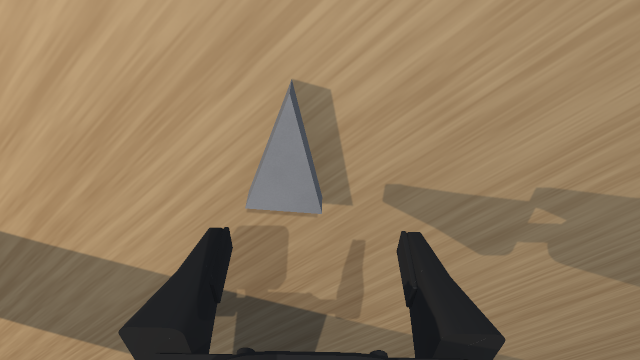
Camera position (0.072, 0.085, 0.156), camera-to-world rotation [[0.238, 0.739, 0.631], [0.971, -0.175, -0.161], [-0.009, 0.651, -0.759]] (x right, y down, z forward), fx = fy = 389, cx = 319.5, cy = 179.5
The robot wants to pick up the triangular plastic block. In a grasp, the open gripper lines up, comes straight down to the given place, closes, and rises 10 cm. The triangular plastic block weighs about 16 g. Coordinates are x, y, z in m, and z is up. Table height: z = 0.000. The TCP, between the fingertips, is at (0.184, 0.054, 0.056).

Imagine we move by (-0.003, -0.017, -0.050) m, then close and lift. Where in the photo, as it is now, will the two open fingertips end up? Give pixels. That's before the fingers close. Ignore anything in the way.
(214, 159) and (348, 163)

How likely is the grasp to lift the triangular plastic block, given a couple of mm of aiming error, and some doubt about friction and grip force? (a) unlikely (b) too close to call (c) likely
c
